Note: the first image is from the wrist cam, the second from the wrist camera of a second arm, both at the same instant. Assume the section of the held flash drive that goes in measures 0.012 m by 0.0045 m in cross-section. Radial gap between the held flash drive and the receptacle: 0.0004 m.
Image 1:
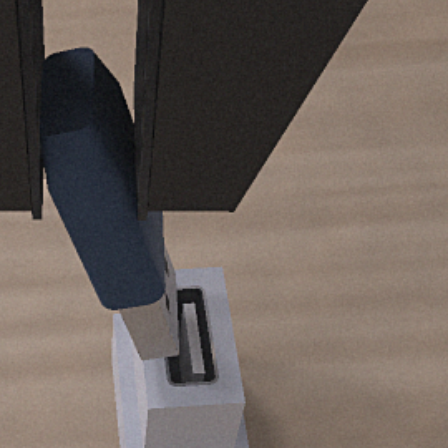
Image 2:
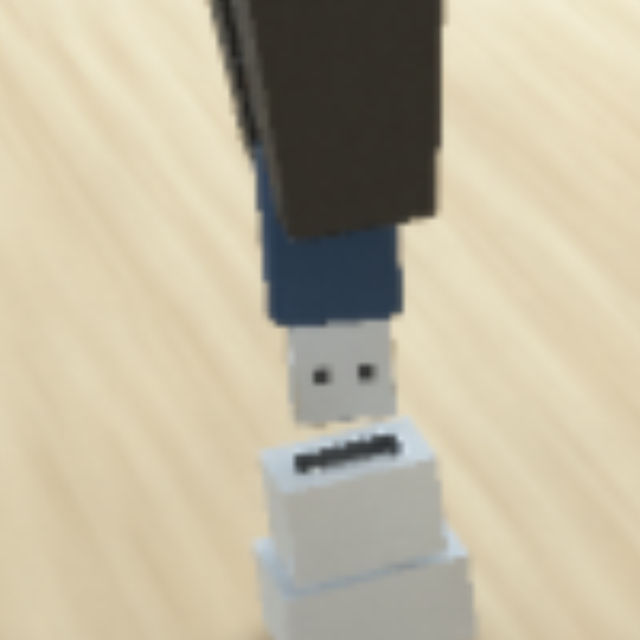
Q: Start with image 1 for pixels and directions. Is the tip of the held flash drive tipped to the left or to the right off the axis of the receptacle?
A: Right
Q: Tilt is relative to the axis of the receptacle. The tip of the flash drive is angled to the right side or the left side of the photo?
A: It is angled to the right side.
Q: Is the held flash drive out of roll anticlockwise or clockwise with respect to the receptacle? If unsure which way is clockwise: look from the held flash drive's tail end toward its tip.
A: Clockwise
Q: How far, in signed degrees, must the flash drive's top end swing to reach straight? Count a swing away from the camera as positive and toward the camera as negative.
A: -3°
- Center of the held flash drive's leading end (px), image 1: [159, 316]
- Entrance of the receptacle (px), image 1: [186, 334]
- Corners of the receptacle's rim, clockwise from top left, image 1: [159, 290], [201, 288], [216, 381], [171, 384]
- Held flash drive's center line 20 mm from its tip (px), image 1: [113, 205]
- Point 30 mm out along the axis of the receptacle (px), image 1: [209, 177]
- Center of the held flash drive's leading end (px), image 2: [344, 418]
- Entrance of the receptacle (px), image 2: [347, 454]
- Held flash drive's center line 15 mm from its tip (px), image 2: [334, 293]
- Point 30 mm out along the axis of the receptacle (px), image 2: [317, 222]
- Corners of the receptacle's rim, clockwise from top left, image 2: [288, 456], [392, 432], [405, 451], [301, 476]
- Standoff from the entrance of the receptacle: 3 mm
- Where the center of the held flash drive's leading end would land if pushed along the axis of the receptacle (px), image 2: [347, 439]
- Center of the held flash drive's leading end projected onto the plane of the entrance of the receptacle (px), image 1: [157, 329]
